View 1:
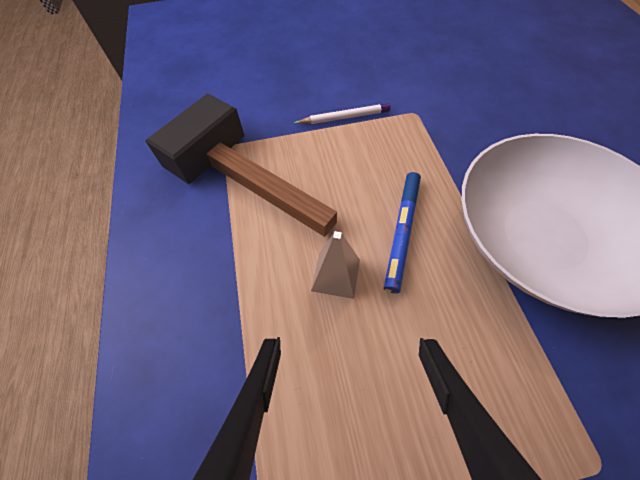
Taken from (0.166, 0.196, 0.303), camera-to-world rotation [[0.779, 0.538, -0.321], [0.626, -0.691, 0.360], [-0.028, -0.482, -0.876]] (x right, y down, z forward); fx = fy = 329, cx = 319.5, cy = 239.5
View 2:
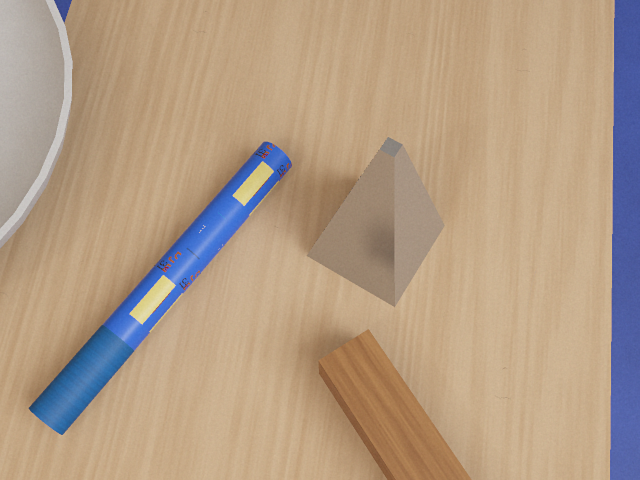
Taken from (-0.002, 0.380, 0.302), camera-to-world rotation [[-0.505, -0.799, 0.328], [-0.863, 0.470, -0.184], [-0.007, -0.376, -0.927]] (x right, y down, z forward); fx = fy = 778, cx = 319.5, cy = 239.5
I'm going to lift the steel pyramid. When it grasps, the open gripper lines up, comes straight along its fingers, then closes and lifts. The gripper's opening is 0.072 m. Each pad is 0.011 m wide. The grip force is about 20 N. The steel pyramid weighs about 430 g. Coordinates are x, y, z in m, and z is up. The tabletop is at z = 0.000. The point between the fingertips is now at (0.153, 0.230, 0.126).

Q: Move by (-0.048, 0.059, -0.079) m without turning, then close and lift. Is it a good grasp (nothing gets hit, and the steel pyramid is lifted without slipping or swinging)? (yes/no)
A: no

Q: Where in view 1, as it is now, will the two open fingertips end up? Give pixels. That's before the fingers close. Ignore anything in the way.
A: (297, 272) and (383, 272)

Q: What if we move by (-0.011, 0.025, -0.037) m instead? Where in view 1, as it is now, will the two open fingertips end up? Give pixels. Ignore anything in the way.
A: (301, 315) and (411, 316)

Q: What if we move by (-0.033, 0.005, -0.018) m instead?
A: (250, 310) and (369, 310)
